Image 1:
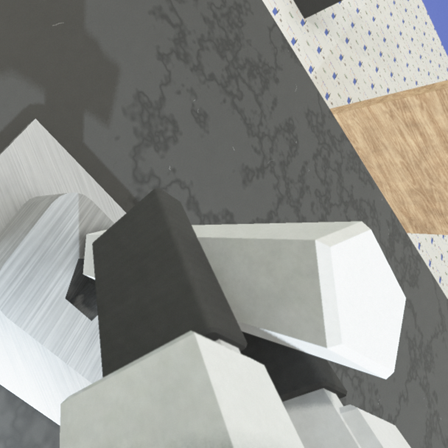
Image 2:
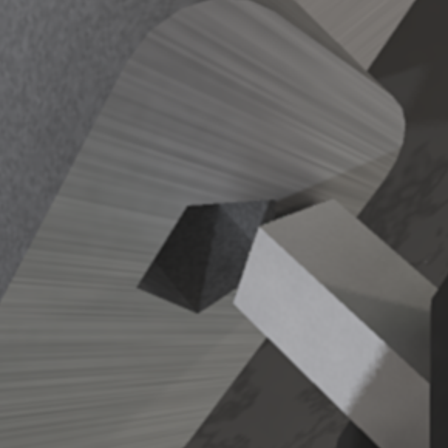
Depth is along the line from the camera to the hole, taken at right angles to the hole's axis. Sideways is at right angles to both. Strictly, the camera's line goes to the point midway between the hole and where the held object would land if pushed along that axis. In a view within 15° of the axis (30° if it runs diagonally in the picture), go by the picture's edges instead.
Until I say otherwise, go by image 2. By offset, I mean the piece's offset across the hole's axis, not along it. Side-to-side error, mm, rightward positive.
8.6 mm
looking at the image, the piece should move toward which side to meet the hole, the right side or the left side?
the left side
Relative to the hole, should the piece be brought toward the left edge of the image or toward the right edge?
It should be brought toward the left edge.
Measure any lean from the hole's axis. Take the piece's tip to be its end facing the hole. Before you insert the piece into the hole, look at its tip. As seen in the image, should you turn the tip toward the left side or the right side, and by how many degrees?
The right side, 5 degrees
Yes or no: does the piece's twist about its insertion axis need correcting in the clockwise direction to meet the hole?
Yes
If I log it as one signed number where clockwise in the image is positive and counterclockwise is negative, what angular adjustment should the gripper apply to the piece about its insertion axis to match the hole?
14°
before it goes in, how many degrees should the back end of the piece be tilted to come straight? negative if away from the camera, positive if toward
-2°
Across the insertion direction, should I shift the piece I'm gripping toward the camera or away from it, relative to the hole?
I should shift it toward the camera.
